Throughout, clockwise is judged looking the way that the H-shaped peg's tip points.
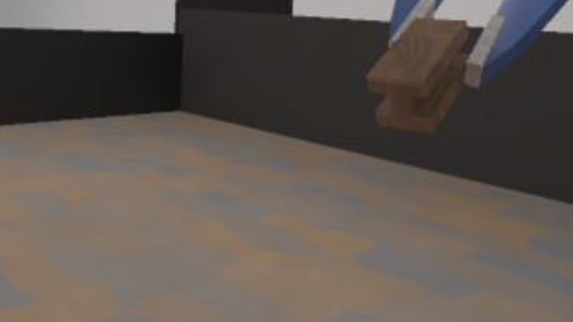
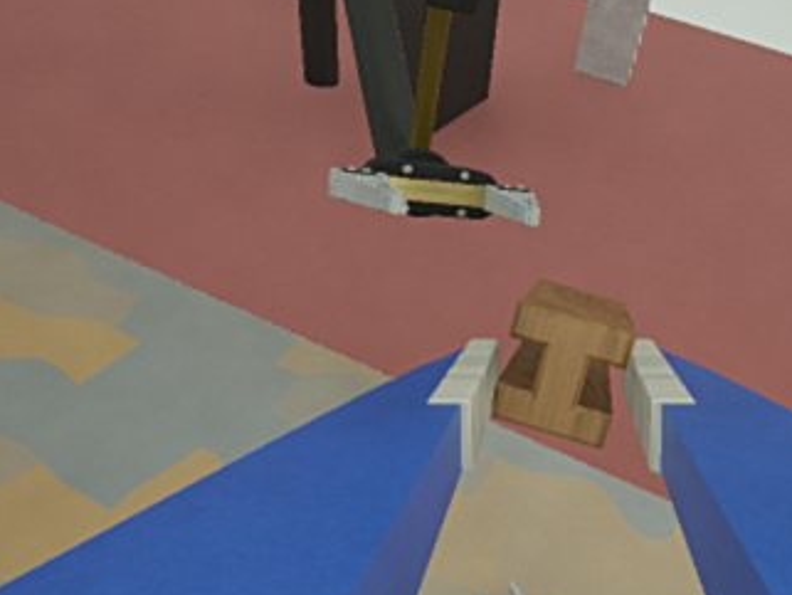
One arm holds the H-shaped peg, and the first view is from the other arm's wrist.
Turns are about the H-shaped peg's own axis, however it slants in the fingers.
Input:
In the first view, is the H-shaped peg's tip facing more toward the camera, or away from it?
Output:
toward
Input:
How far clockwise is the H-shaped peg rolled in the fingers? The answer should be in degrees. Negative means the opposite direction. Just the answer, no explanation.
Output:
16
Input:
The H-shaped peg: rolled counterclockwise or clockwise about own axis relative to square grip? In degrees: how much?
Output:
clockwise, 16°
